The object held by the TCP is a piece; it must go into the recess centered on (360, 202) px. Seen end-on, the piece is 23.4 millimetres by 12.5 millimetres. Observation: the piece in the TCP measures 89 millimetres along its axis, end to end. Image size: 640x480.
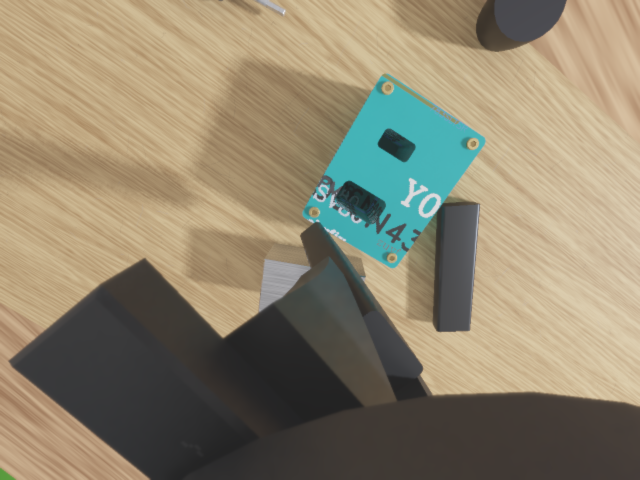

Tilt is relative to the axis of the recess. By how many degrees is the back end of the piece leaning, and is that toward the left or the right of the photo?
11°, toward the right.
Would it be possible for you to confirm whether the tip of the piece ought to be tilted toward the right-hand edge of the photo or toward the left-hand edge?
It ought to be tilted toward the right-hand edge.
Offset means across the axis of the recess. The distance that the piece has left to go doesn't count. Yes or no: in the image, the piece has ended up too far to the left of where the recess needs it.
Yes
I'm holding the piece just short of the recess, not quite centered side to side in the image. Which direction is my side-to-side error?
Leftward.
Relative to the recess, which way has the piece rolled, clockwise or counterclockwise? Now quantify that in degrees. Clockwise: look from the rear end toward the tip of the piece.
Clockwise, 22°
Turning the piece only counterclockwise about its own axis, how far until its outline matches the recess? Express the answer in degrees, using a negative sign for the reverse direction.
22
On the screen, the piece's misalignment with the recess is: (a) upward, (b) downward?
(b) downward
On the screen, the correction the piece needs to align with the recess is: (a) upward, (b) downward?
(a) upward
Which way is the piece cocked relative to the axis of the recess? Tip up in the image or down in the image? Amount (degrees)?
Up, 1°
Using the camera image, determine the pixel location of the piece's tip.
(322, 244)
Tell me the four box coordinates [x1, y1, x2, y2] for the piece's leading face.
[298, 219, 345, 268]
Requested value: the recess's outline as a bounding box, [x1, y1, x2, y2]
[332, 178, 388, 226]
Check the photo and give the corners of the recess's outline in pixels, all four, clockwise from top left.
(346, 178), (388, 203), (373, 226), (332, 202)
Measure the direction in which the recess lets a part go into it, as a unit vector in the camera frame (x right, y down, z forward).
[0.05, -0.30, 0.95]
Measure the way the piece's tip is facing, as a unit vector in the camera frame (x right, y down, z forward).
[-0.14, -0.30, 0.94]
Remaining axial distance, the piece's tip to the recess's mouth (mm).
Hard to tell when looking along the axis: roughly 6 to 24 mm. A side view would settle it.
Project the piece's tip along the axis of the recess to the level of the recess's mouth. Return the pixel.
(322, 238)
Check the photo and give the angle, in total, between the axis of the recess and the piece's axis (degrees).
11°
